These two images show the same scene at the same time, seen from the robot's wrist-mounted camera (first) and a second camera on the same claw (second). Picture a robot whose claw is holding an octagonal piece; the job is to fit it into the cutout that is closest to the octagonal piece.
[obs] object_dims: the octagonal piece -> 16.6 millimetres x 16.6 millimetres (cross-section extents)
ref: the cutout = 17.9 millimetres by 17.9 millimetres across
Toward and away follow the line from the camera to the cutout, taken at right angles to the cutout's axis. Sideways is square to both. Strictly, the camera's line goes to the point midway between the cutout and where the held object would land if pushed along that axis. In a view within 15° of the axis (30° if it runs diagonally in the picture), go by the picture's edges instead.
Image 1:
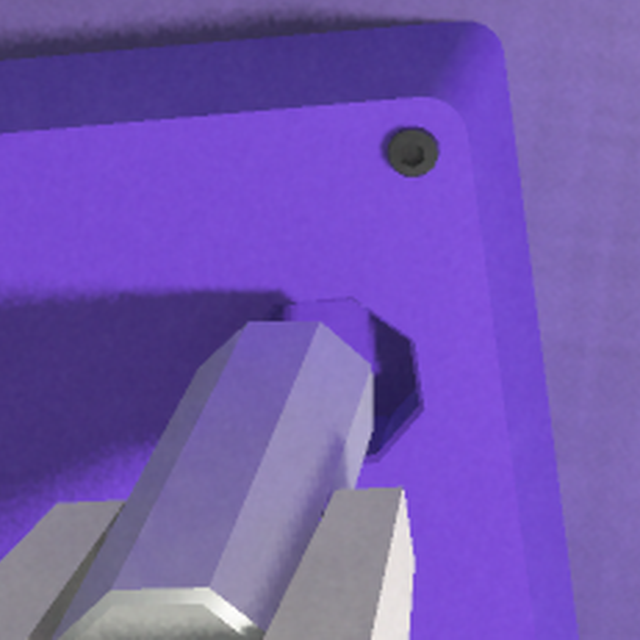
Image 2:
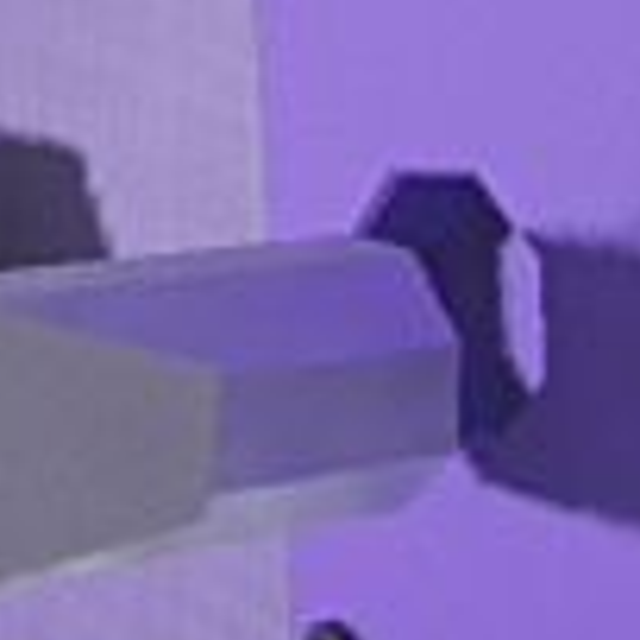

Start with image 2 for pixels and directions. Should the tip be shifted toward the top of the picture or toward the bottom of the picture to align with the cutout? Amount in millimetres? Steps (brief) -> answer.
Tip at (383, 369), cutout at (438, 313)
Gap along the axis ≈ 6.7 mm
Pushed straight in, it lands at (460, 356)
Its miss has a component of 46.4 px toward the bottom of the picture
Scale that way ≈ 15.37 px/mm
Offset = 46.4 / 15.37 = 3.0 mm
Answer: up, 3.0 mm
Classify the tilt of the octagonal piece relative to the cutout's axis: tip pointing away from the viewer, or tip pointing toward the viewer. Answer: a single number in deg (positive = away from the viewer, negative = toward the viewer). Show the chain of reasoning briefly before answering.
If it were straight, the octagonal piece would be seen about 50° from end-on
It's seen about 52° from end-on
Its rear end leans 52 - 50 = 2° away from the viewer, so its tip points toward the viewer
Answer: -2
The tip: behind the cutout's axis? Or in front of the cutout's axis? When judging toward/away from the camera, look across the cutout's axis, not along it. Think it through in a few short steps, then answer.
Image 2: tip at (383, 369), cutout at (438, 313)
Image 1: tip at (288, 394), cutout at (327, 384)
Let g be the gap along the axis, d the offset away from image 2's camera, and s the offset downward in image 2
s ≈ 3.0 mm
In image 2 it looks 4.1 mm out along the axis: 0.74 g + 0.67 d - 0.01 s = 4.1
In image 1 it looks 2.2 mm out along the axis: 0.51 g - 0.56 d - 0.65 s = 2.2
Solving: g = 6.7 mm, d = -1.3 mm
Answer: in front
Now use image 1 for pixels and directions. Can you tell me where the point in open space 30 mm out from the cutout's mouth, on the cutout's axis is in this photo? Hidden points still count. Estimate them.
(245, 552)
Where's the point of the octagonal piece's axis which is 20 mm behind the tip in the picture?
(241, 505)
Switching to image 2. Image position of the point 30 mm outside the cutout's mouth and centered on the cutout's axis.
(60, 371)
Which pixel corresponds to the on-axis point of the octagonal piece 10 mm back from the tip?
(255, 389)
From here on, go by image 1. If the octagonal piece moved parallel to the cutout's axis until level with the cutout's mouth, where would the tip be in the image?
(305, 362)
